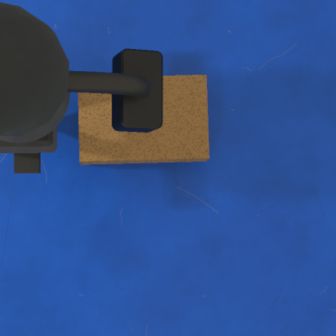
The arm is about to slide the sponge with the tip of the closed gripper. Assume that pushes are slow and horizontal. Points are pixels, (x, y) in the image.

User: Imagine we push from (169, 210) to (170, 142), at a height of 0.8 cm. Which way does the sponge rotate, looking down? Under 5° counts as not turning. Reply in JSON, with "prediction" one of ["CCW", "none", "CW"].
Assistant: {"prediction": "CCW"}

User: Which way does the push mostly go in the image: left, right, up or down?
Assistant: up
